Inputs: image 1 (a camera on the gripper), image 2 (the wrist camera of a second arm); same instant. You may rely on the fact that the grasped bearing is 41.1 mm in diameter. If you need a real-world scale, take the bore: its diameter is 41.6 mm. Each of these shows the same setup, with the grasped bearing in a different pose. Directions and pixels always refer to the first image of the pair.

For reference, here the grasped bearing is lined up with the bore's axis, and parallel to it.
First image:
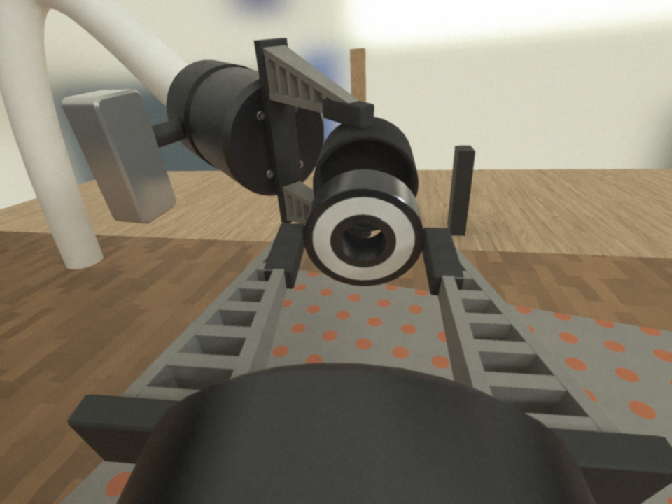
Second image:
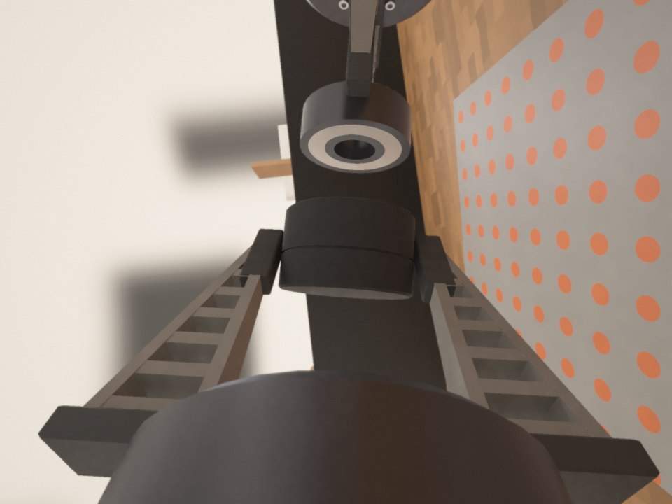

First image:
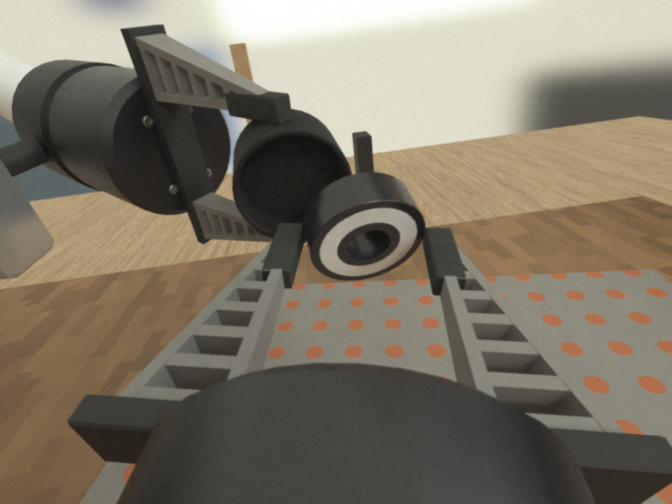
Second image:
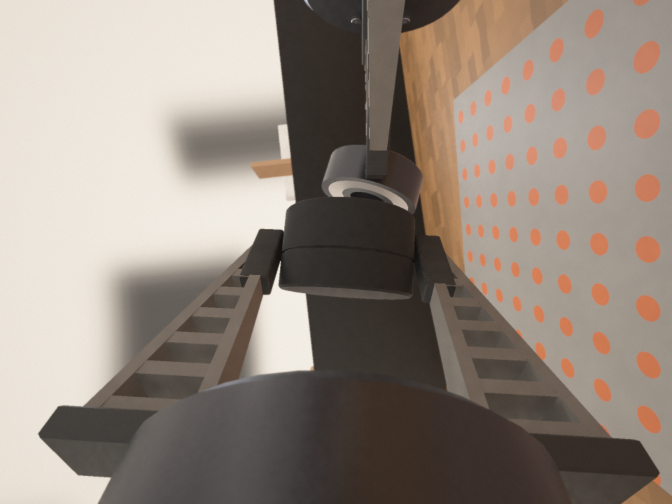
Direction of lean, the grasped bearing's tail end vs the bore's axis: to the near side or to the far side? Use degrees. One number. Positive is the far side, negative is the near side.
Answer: +12
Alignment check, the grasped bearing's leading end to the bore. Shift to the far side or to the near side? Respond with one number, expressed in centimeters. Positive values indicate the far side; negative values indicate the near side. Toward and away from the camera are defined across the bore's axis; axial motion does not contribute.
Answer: -1.20
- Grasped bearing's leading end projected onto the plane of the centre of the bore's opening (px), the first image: [348, 198]

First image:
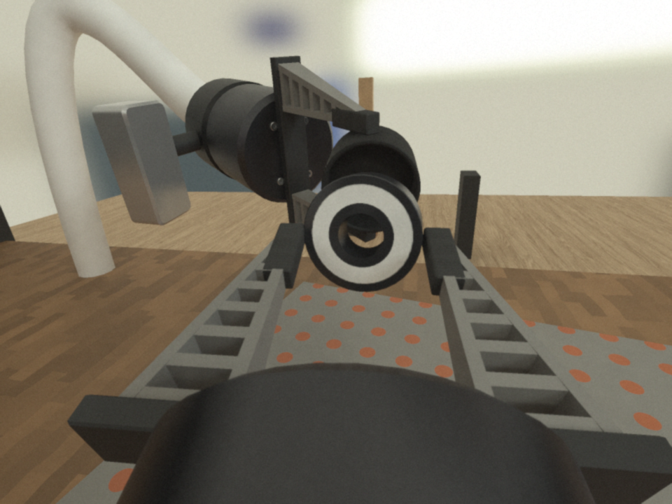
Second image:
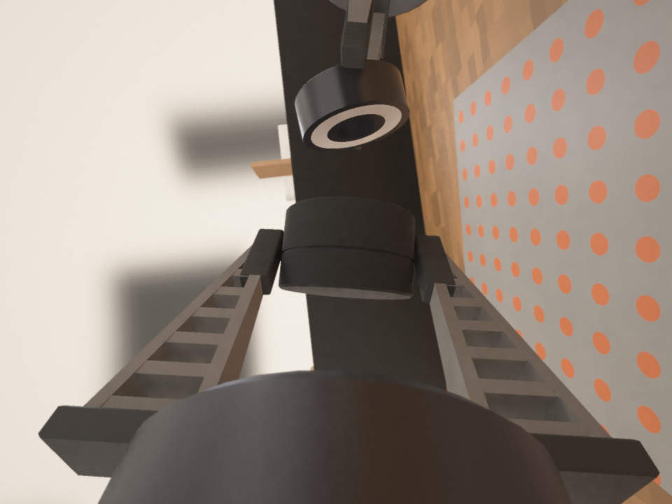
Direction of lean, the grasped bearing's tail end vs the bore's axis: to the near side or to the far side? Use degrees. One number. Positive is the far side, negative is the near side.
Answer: -17
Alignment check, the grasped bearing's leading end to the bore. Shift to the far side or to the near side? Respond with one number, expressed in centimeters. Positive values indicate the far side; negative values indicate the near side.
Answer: 0.00
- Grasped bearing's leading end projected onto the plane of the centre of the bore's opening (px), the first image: [369, 190]

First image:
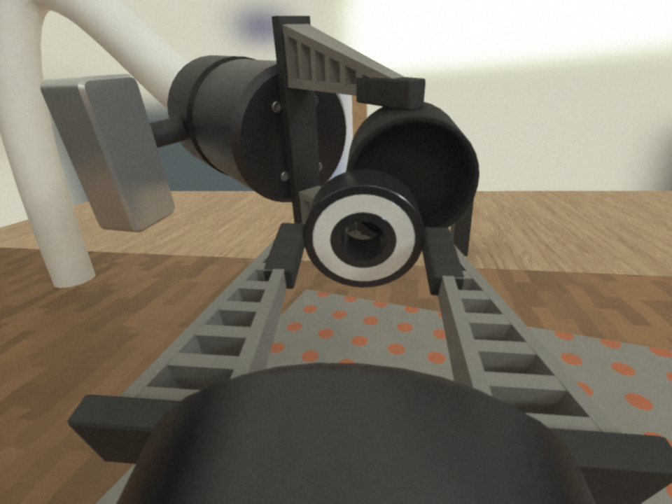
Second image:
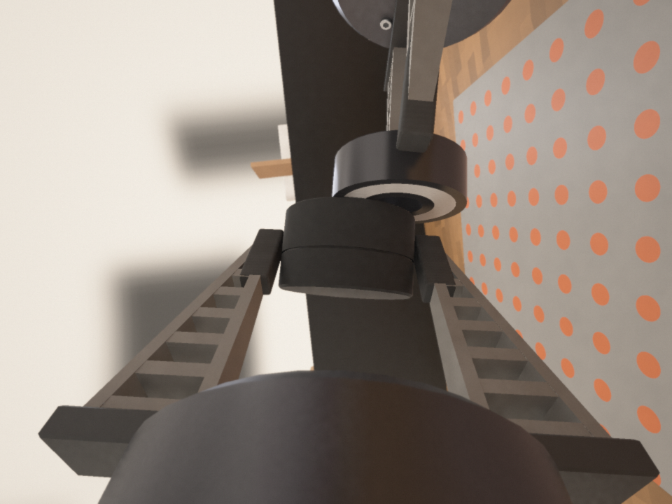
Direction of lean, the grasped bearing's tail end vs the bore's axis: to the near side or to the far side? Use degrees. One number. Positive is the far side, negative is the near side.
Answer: 0
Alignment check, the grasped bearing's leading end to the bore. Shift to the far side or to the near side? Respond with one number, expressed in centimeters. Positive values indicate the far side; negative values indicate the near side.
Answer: -1.25
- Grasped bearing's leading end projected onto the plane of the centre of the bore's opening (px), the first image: [363, 221]

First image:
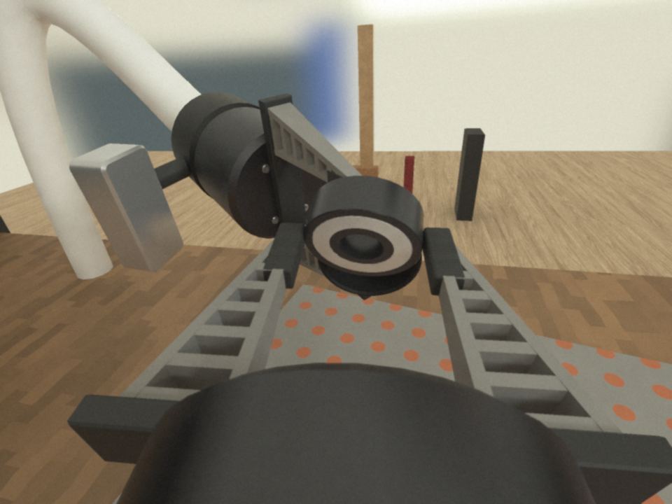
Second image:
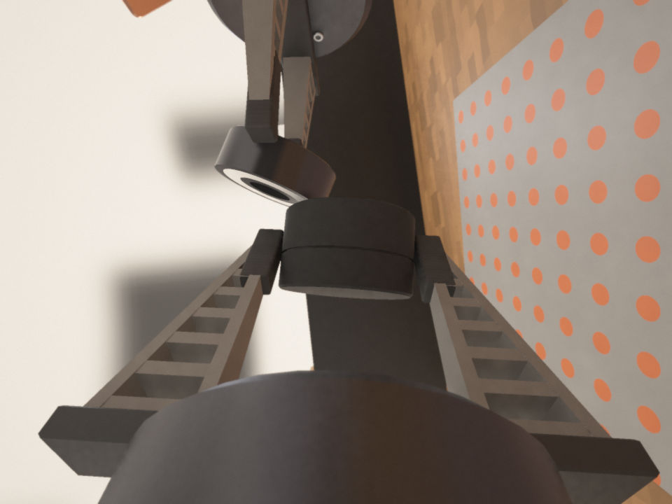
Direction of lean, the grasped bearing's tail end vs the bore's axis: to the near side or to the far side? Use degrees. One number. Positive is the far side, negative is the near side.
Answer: +17
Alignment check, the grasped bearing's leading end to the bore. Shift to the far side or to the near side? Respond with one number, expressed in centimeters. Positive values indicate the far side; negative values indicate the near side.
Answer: +2.98
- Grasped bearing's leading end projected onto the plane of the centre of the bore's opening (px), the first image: [367, 204]

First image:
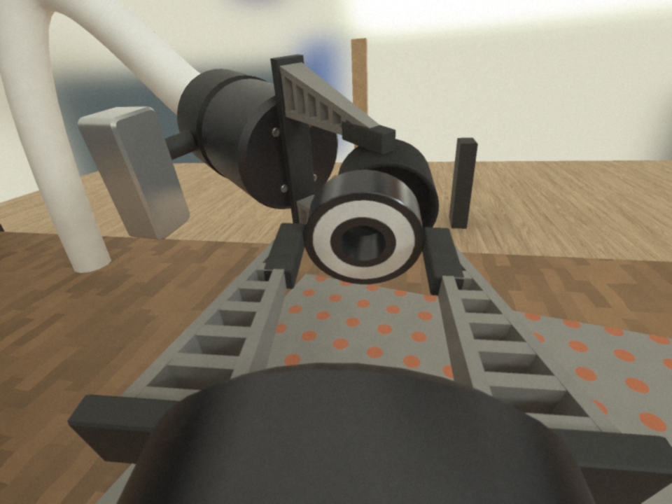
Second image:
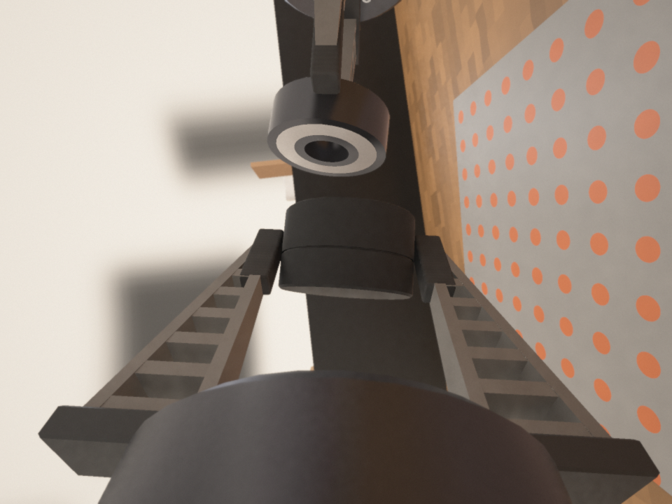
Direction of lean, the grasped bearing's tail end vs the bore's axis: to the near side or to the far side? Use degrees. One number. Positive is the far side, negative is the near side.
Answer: +3
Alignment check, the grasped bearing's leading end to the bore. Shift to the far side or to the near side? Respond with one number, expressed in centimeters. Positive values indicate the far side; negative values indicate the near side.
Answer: +1.00
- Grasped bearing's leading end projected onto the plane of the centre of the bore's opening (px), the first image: [364, 192]
